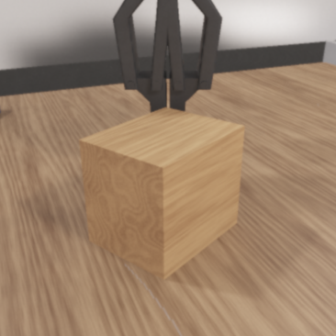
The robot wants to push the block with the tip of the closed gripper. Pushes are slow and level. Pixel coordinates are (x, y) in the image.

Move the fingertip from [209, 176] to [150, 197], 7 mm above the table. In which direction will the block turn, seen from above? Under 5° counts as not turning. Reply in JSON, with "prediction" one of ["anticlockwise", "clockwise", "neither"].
{"prediction": "anticlockwise"}
